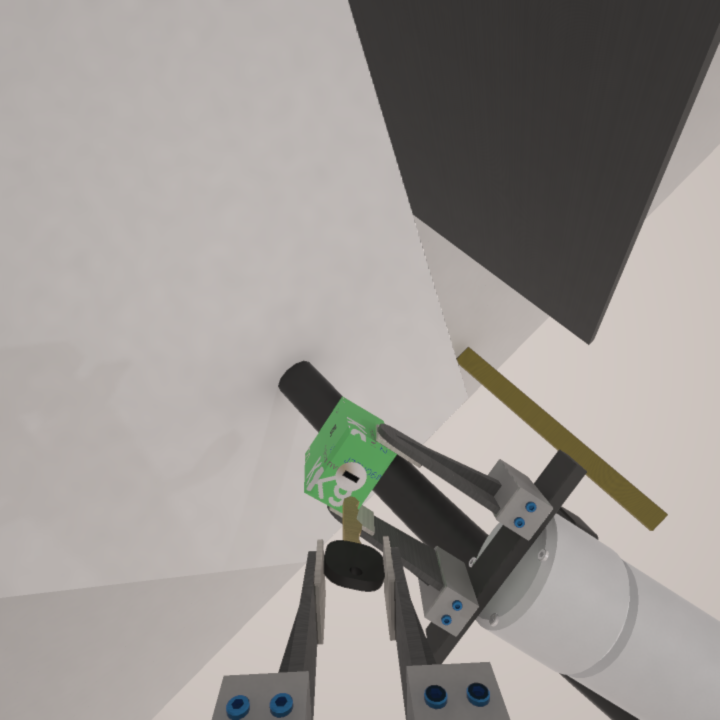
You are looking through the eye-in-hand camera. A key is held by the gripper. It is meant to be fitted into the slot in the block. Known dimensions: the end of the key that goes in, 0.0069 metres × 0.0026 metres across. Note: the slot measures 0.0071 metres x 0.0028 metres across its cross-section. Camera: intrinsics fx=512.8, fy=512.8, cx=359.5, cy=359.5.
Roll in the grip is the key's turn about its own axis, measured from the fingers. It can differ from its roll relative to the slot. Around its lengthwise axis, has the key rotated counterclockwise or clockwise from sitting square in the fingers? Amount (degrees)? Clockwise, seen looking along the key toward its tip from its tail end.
16 degrees clockwise

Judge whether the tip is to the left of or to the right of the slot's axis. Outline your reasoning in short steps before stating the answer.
Tip at (351, 499), slot at (351, 476)
Gap along the axis ≈ 10.6 mm
Pushed straight in, it lands at (349, 487)
Its miss has a component of 2.9 px left
Scale that way ≈ 2.43 px/mm
Offset = 2.9 / 2.43 = 1.2 mm
=> Left

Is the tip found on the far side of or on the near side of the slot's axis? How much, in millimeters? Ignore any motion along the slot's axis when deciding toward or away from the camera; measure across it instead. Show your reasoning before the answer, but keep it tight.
Tip at (351, 499), slot at (351, 476)
Gap along the axis ≈ 10.6 mm
Pushed straight in, it lands at (349, 487)
Its miss has a component of 10.0 px to the far side
Scale that way ≈ 2.22 px/mm
Offset = 10.0 / 2.22 = 4.5 mm
=> 4.5 mm to the far side

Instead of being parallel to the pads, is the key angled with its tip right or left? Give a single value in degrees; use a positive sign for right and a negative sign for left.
0

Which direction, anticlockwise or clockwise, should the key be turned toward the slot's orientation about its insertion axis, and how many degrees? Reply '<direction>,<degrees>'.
clockwise,19

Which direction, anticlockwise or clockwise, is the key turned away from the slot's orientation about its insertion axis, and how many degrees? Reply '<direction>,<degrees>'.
anticlockwise,19

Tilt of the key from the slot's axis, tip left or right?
Right

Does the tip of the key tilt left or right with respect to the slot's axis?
Right

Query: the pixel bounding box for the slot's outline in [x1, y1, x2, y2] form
[341, 469, 360, 483]

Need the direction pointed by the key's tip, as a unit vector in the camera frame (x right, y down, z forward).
[-0.03, -0.22, 0.97]

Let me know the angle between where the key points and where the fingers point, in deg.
0

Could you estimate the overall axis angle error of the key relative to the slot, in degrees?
3
